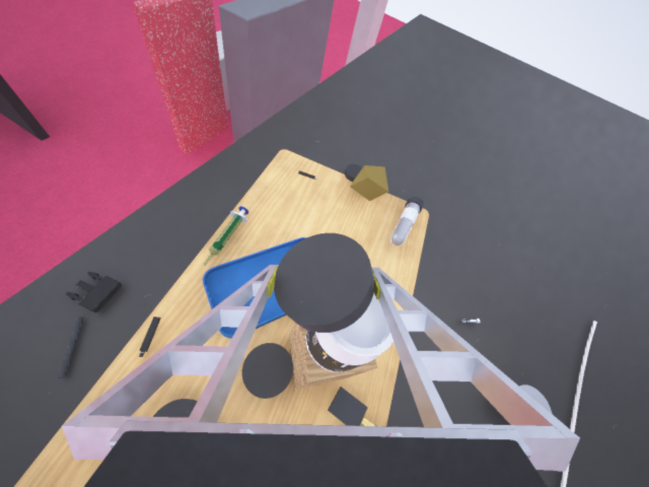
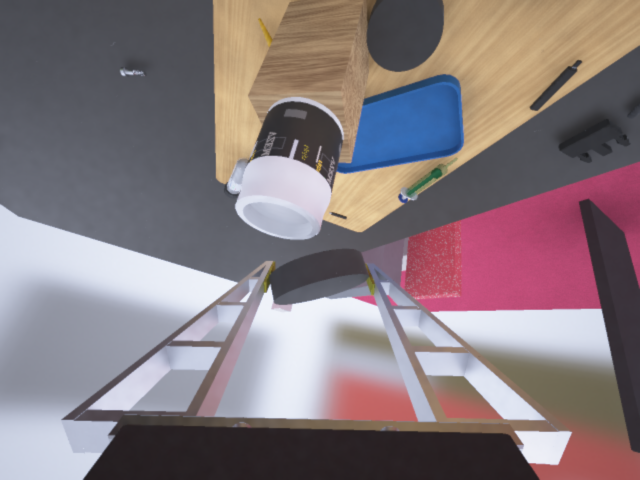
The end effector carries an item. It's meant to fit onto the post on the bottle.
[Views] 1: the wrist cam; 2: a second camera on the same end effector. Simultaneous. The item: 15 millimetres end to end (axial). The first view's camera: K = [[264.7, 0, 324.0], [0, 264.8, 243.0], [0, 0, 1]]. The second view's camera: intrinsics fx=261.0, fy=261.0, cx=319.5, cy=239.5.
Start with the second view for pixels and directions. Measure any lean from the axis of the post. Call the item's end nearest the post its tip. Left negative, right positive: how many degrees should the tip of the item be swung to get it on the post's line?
26.3°

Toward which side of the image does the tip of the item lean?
Left

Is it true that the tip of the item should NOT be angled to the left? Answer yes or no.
yes

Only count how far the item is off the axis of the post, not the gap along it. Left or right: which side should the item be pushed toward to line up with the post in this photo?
left

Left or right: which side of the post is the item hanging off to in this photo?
right

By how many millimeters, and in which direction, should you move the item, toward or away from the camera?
4.9 mm toward the camera

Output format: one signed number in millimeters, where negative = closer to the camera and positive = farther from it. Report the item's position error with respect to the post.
4.9
